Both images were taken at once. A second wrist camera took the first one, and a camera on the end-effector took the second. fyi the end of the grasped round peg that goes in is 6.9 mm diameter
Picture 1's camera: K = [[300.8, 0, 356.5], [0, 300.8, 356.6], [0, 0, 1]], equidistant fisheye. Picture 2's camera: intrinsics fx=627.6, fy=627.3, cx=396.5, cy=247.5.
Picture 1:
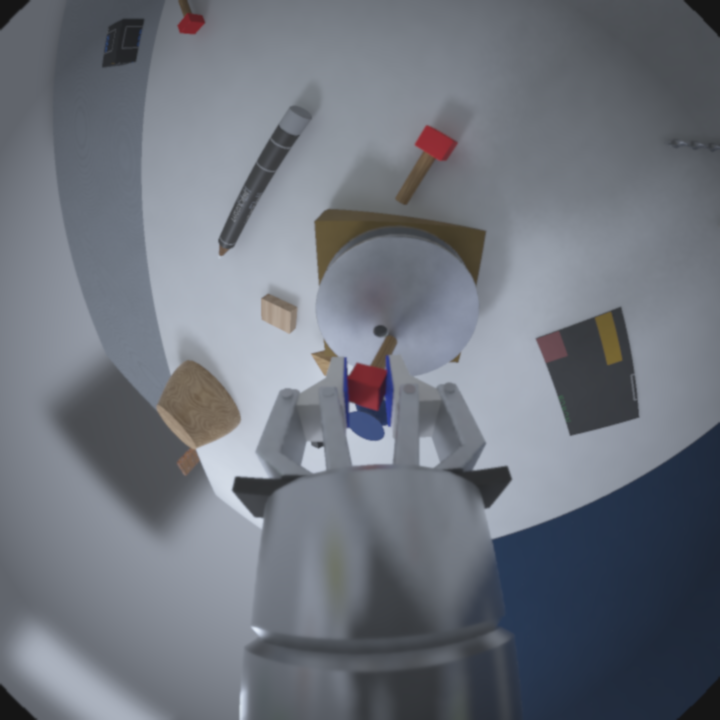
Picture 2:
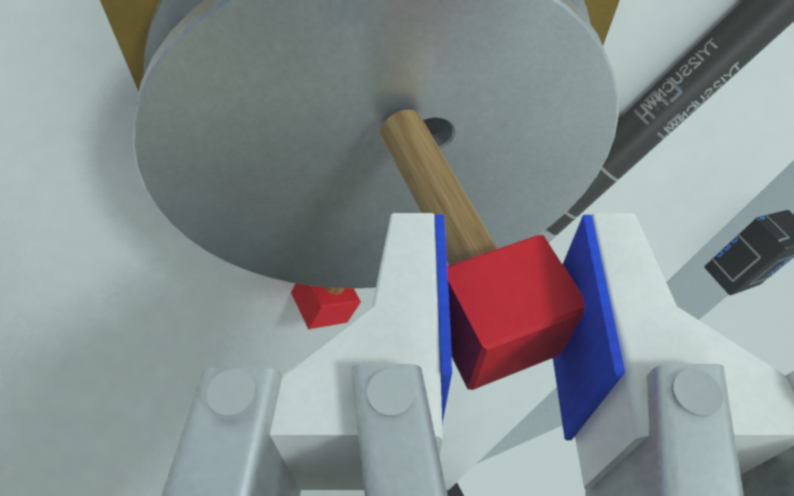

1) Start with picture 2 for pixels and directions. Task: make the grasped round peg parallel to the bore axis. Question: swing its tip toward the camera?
no
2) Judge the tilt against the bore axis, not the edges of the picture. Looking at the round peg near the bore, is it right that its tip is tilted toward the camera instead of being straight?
Yes
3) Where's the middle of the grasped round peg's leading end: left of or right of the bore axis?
left
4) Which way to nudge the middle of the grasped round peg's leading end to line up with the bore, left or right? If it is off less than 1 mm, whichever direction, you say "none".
right
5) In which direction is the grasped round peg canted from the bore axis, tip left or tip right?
left
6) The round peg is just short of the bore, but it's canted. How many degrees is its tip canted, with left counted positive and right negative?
+16°
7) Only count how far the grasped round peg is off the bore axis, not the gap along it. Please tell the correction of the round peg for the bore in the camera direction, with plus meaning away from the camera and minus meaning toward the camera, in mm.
+5.3 mm
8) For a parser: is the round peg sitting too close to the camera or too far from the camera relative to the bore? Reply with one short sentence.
It is too close to the camera.
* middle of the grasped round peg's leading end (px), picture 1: (391, 341)
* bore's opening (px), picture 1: (380, 331)
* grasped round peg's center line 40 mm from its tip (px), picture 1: (363, 394)
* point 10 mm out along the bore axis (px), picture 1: (380, 343)
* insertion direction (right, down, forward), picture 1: [0.09, -0.63, 0.77]
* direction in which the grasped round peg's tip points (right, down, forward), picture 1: [0.37, -0.58, 0.72]
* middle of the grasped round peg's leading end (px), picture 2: (400, 126)
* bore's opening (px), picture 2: (431, 134)
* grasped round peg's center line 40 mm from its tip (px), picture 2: (523, 347)
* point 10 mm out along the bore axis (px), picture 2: (440, 182)
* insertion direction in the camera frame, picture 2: [-0.10, -0.83, 0.54]
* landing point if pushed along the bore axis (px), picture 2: (399, 117)
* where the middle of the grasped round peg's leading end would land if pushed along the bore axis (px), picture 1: (391, 339)
